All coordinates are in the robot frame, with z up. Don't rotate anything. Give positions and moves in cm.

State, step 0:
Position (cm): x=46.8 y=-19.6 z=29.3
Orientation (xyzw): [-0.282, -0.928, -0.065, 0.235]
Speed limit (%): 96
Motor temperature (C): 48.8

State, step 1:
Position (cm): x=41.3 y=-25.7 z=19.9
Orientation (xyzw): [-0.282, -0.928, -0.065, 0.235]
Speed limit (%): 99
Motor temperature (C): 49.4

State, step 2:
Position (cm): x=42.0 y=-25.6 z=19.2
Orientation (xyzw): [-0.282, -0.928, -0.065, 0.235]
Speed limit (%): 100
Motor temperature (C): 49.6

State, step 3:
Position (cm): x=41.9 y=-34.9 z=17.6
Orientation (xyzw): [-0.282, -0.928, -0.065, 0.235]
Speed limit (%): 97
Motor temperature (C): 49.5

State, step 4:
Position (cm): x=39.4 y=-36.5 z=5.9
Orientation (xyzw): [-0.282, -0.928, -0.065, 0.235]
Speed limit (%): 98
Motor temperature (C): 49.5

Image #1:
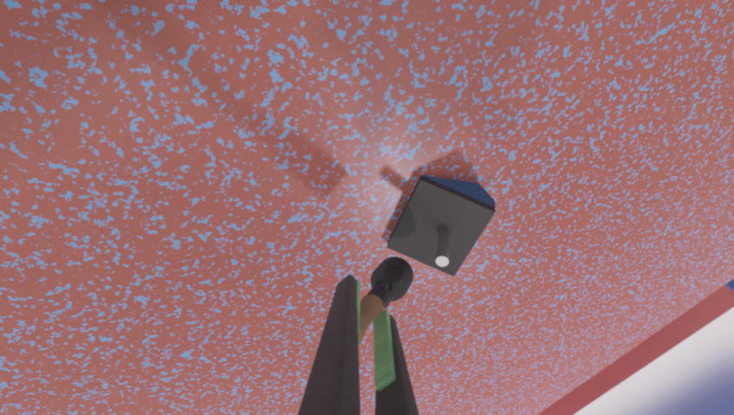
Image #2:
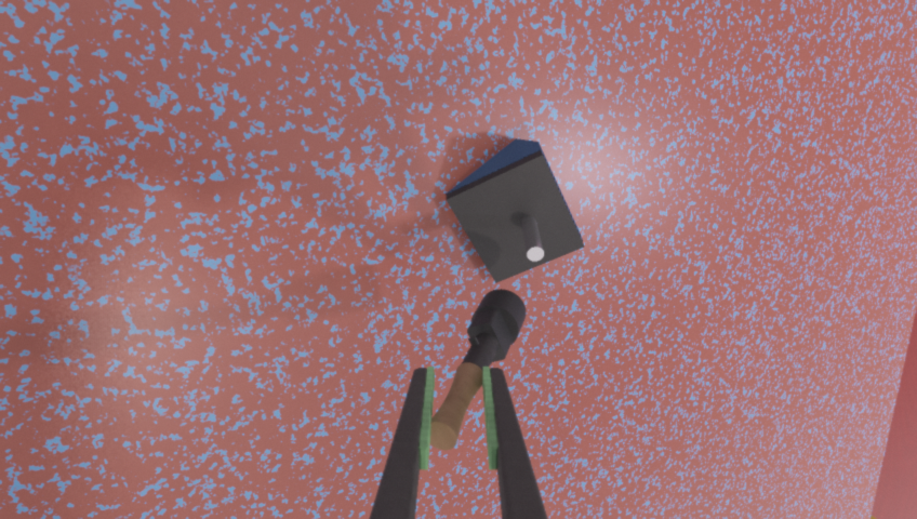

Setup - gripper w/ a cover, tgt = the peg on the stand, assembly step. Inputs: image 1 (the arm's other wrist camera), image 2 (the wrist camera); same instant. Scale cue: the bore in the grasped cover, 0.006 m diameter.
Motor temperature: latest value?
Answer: 49.5 C
